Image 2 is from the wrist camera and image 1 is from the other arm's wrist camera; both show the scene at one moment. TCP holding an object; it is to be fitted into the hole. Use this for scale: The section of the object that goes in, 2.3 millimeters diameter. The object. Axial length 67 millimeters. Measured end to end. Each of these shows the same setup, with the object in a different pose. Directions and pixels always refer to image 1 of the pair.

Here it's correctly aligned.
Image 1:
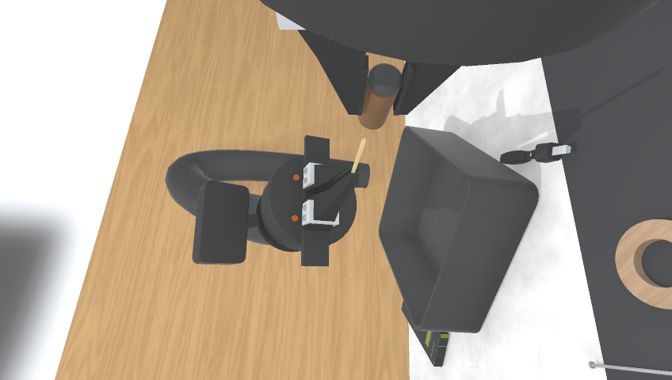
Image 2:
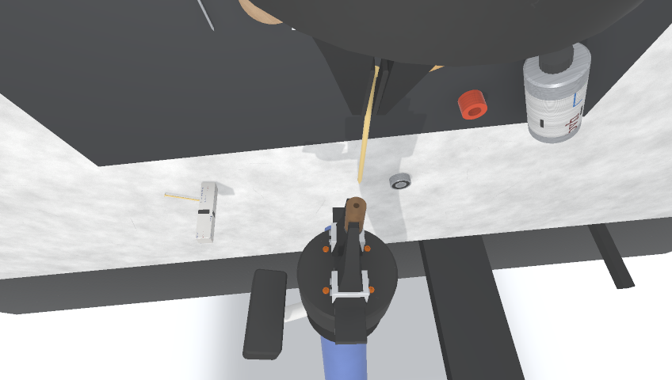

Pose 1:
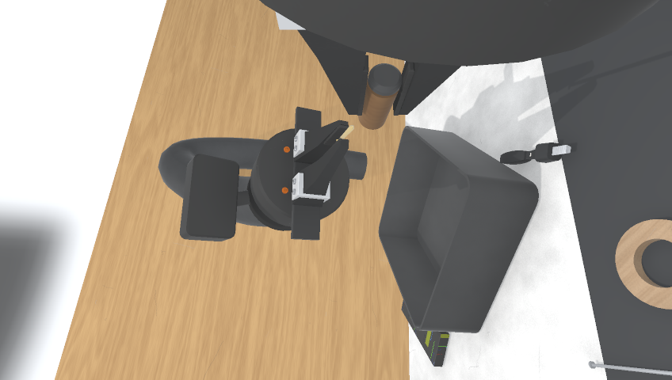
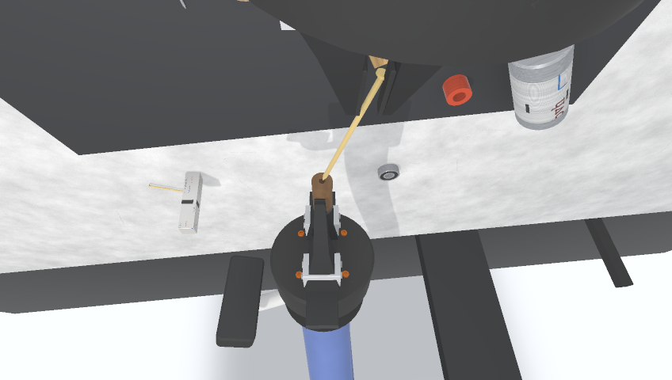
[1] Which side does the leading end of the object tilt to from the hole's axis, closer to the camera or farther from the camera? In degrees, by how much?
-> closer, 18°

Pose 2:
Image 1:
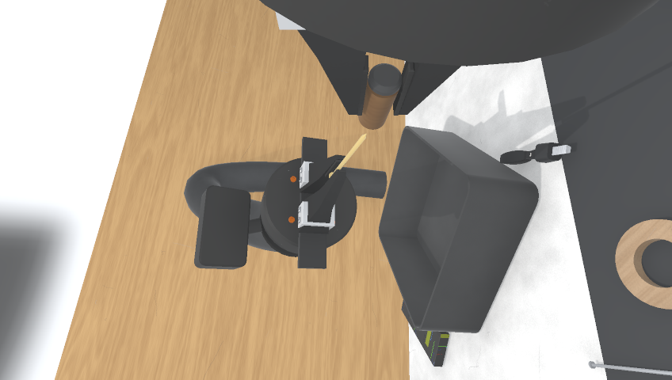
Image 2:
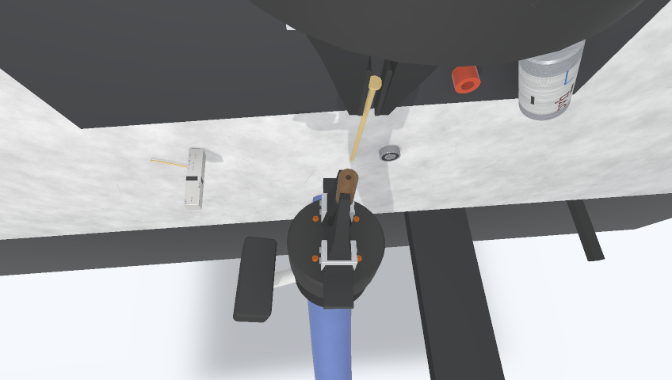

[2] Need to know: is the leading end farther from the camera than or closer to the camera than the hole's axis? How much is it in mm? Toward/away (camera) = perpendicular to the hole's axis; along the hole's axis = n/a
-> 0.0 mm

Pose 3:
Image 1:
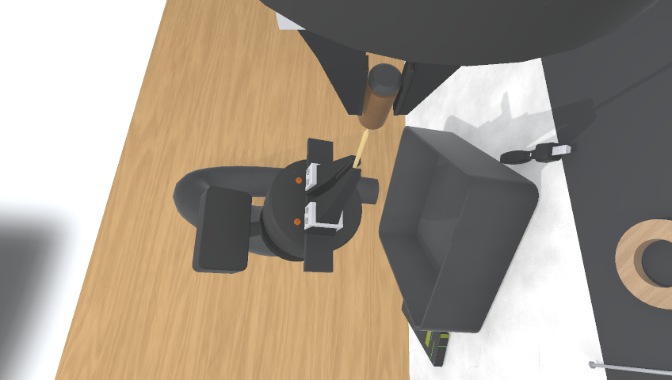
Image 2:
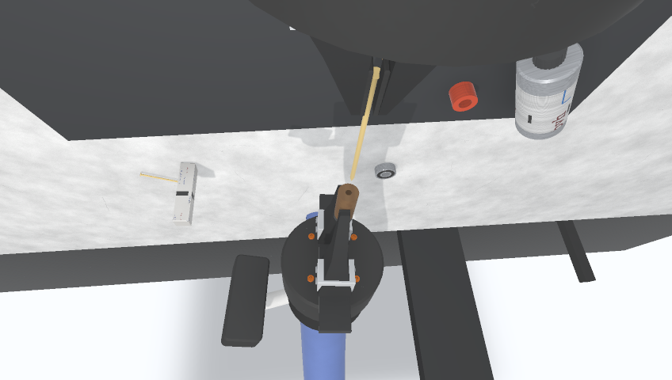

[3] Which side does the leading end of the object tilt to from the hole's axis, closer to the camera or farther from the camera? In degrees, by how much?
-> 0°

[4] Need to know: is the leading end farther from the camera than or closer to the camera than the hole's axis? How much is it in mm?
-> closer, 0.1 mm
